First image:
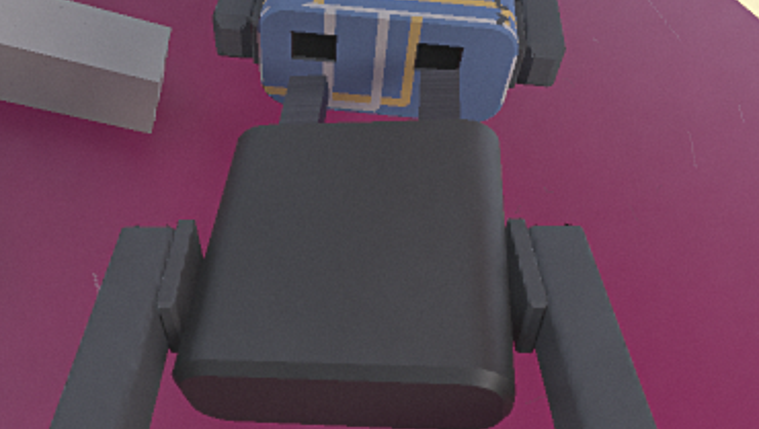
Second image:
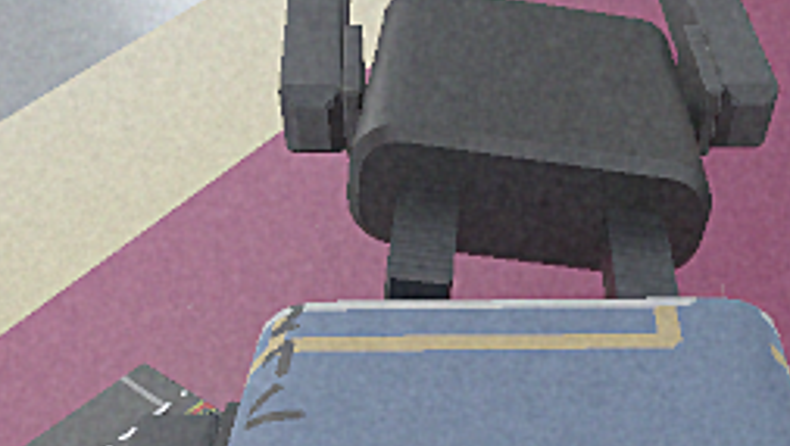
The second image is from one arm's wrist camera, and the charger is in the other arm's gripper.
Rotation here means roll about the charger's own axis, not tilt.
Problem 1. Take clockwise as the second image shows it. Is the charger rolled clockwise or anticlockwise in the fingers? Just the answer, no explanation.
Clockwise
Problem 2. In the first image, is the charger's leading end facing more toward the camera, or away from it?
Away
